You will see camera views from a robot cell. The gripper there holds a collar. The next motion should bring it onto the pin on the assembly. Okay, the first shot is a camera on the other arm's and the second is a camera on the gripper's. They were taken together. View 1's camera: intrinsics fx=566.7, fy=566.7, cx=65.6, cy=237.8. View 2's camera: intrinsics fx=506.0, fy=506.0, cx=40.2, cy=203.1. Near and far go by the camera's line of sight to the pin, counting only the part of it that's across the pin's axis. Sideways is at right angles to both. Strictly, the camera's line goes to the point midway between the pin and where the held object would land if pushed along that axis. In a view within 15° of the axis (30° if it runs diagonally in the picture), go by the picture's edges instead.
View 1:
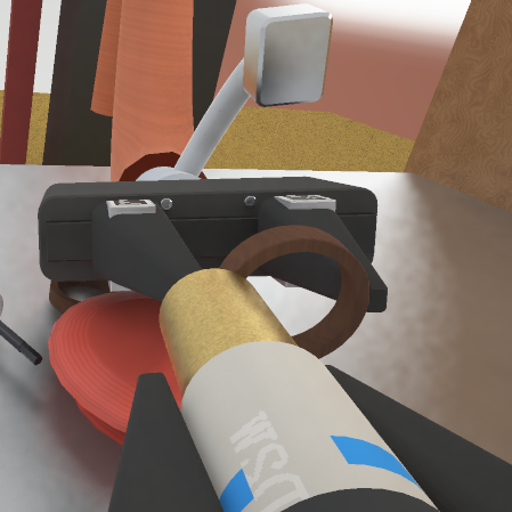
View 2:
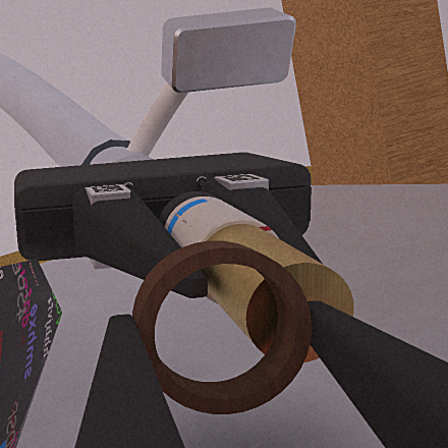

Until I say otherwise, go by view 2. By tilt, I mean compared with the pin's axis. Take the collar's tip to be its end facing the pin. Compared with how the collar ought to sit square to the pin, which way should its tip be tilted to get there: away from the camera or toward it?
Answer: Toward it
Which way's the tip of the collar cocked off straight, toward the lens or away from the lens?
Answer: Away
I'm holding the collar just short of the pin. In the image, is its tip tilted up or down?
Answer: Down
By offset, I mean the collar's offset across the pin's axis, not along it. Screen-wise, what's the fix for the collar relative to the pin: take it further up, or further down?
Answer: Take it further up on the screen.
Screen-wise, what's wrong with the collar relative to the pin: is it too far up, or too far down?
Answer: It's too far down on the screen.
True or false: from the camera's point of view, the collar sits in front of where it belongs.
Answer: True
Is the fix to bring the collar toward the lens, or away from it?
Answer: Away from the lens, 15.0 mm.
